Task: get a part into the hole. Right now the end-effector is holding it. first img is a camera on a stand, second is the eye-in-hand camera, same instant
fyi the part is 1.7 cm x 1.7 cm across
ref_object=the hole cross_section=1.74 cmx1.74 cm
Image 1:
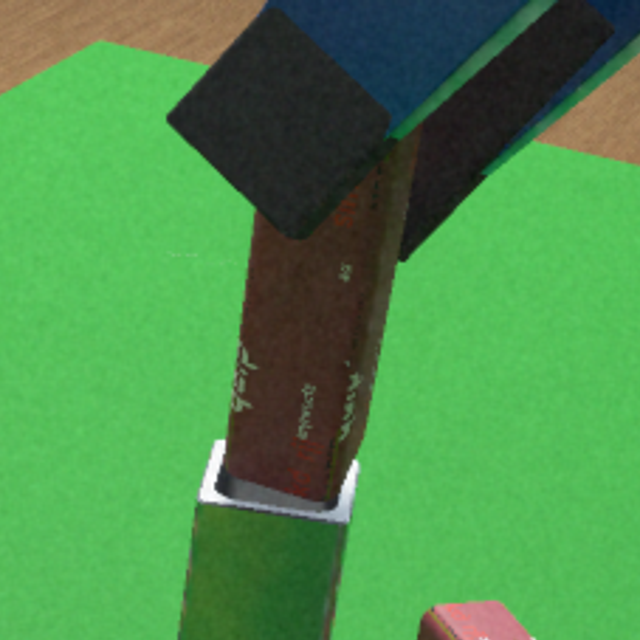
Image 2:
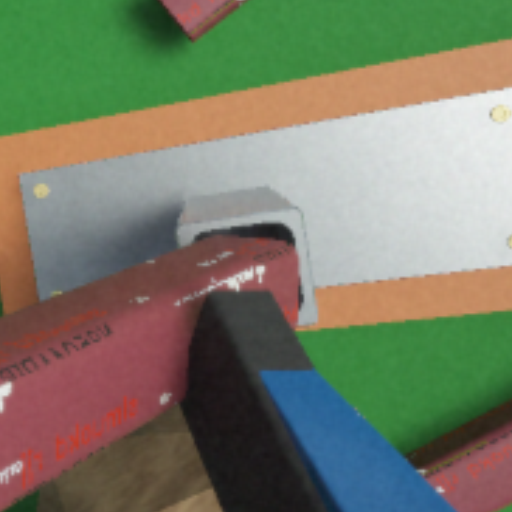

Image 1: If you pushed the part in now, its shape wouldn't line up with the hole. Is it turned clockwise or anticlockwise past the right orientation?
It's turned clockwise past it.
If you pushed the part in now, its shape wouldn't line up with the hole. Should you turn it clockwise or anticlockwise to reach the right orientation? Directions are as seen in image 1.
Turn it anticlockwise.
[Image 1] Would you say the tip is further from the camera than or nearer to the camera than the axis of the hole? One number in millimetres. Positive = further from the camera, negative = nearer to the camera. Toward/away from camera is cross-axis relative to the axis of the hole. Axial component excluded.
0
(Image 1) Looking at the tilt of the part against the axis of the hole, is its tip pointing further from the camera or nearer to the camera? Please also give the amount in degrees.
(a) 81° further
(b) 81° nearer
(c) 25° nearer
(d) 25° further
d
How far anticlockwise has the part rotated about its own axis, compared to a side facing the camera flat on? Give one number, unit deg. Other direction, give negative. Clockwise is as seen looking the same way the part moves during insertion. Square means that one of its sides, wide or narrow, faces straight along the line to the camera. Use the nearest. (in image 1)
-12
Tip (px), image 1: [294, 445]
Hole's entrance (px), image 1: [279, 479]
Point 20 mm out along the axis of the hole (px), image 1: [299, 351]
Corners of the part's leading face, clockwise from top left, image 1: [256, 385], [371, 420], [333, 508], [216, 471]
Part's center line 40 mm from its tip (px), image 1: [324, 252]
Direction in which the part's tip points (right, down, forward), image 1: [0.07, 0.57, 0.82]
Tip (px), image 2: [247, 285]
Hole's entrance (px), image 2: [245, 273]
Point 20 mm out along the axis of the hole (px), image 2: [250, 290]
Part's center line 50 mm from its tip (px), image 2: [96, 359]
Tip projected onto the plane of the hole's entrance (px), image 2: [246, 281]
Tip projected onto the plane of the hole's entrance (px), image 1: [289, 481]
